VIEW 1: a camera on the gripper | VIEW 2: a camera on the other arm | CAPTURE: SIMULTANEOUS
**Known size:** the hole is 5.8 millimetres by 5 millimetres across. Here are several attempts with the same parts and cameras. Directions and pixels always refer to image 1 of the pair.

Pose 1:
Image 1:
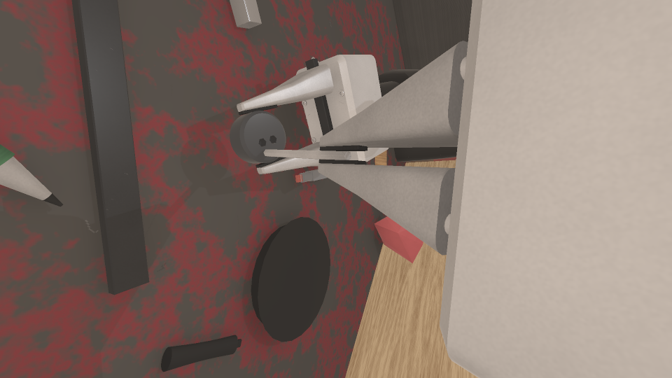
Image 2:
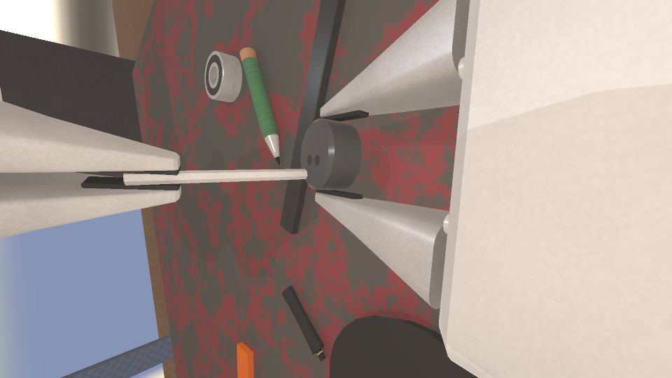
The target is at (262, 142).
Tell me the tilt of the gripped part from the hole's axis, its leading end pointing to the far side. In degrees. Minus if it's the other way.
-1
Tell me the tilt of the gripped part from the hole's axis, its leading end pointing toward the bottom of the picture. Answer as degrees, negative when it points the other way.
-4
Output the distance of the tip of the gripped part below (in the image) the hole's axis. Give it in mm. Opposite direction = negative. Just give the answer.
6.8
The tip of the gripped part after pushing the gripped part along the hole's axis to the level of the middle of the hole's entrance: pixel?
(265, 153)

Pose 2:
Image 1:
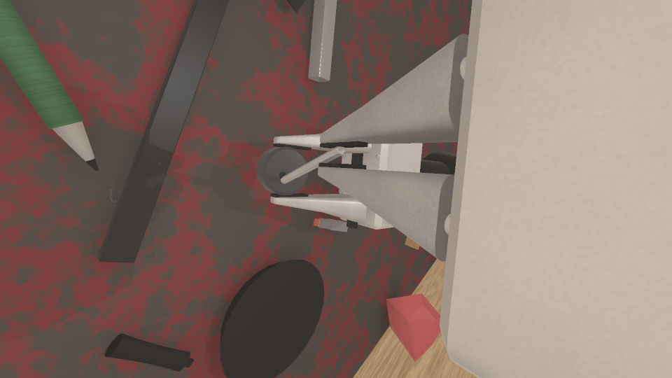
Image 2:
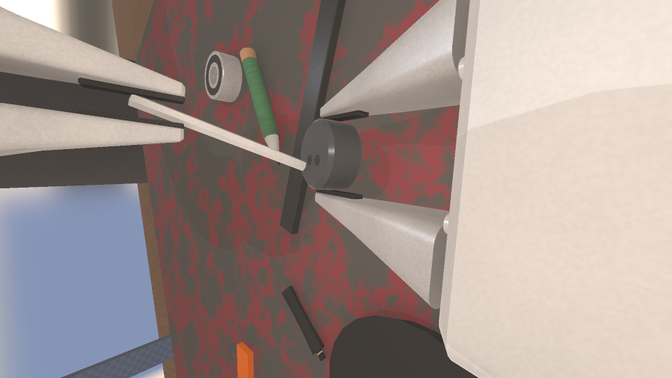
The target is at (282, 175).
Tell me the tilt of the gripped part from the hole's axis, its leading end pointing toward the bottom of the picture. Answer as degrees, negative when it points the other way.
16
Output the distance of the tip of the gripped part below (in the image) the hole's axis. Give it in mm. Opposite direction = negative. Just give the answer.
3.2
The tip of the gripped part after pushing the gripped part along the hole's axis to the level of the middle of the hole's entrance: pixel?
(282, 180)

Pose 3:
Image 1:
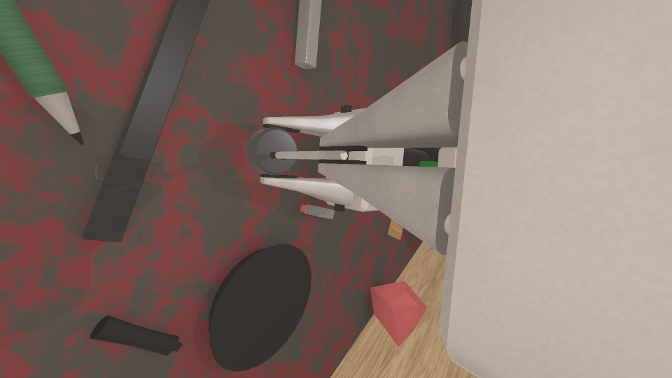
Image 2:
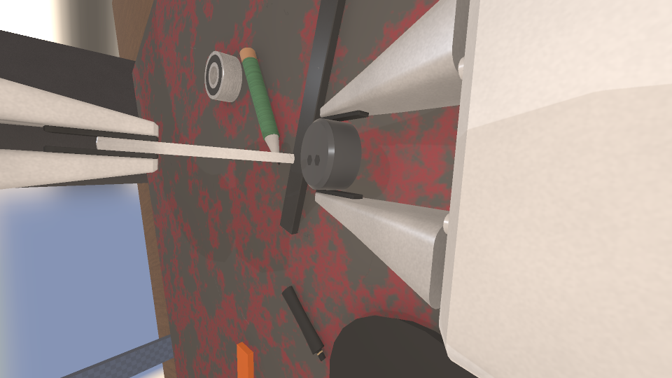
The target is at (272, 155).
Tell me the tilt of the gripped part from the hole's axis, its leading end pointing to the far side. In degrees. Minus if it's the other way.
0
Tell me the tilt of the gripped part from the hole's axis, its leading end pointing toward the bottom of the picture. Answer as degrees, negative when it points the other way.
0
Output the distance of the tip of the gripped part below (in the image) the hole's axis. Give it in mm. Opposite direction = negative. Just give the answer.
0.0
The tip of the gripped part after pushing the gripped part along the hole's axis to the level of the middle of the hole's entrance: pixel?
(272, 155)
